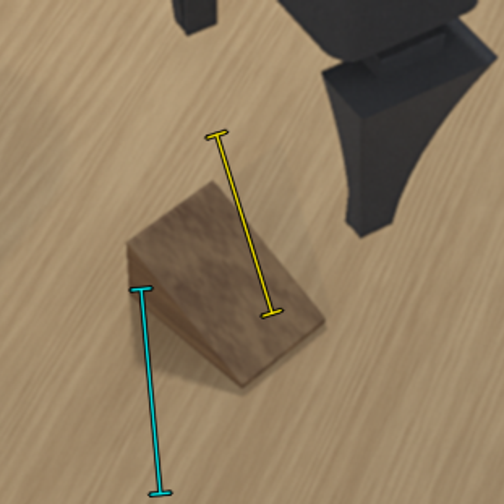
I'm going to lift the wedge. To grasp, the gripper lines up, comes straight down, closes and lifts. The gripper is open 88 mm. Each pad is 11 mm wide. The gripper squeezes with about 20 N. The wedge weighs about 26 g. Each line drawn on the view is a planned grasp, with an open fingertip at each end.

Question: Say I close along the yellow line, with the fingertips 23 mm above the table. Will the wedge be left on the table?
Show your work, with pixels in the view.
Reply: Open fingertips: (216, 134) and (272, 313)
Way in: clear.
The fingers overlap it by 5 mm from their tips.
They meet a corner or a slope.
That's too steep for friction to hold.
Answer: Yes.
